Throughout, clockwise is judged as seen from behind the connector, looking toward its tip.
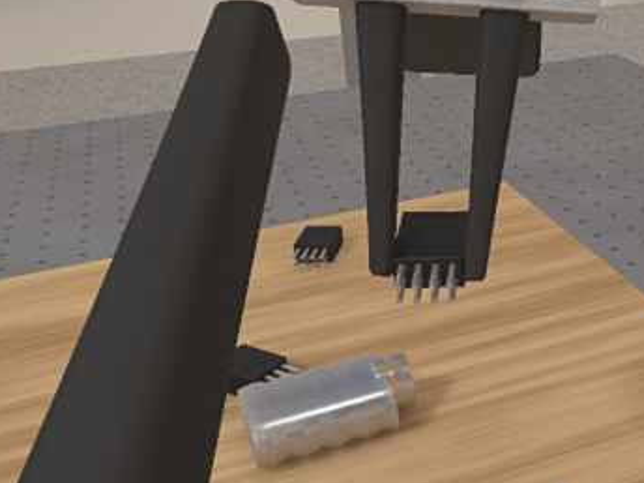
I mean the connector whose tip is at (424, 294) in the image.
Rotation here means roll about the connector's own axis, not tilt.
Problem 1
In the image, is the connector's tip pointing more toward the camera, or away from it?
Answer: Toward
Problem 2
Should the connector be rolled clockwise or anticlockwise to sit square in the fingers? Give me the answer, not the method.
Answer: Anticlockwise
